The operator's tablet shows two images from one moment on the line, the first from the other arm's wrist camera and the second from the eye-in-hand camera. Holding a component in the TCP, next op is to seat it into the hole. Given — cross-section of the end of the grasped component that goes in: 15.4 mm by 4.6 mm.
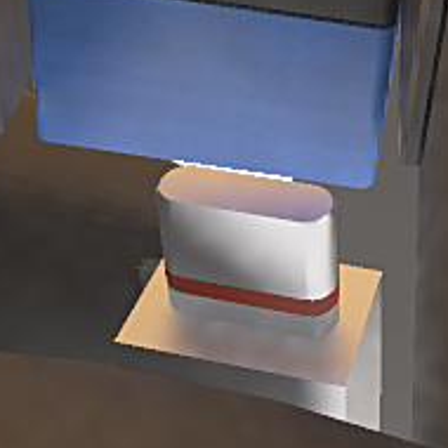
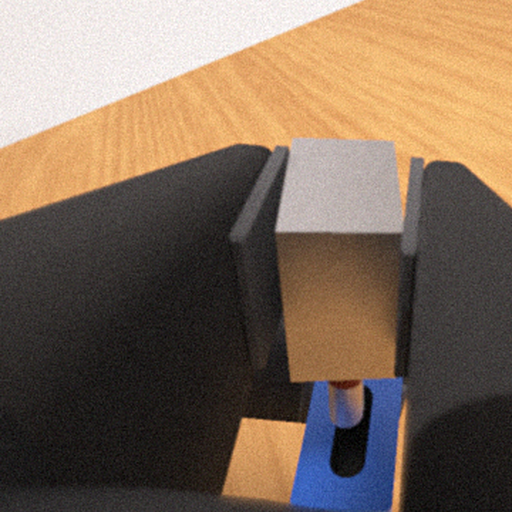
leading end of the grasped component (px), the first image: (245, 192)
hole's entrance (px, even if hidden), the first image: (227, 104)
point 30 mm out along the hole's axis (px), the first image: (216, 359)
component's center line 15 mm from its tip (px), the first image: (255, 322)
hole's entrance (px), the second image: (352, 427)
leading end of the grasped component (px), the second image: (346, 385)
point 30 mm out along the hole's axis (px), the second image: (349, 292)
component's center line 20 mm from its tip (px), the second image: (344, 280)
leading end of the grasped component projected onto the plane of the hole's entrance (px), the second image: (347, 415)
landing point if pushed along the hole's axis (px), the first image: (249, 116)
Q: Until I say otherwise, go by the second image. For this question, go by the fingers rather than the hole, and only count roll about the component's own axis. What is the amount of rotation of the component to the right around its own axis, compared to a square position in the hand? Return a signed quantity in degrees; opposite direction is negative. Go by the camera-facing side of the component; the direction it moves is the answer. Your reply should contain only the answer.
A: 7
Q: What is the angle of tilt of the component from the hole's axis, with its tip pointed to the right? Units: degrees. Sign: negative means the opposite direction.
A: 0
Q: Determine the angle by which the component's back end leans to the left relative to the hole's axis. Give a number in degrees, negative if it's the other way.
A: 0
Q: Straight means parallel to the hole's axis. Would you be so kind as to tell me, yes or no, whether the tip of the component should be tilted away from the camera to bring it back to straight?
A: Yes
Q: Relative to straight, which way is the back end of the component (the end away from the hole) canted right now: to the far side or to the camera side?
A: Far side
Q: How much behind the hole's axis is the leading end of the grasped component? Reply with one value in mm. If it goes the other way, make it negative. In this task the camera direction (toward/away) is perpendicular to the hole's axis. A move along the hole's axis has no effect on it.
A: 2.2
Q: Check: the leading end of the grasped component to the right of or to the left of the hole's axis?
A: left
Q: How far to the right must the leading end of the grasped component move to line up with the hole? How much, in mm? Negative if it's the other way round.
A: 0.7
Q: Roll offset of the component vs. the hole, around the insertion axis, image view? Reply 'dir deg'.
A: ccw 7
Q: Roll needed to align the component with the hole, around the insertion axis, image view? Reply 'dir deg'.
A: cw 7
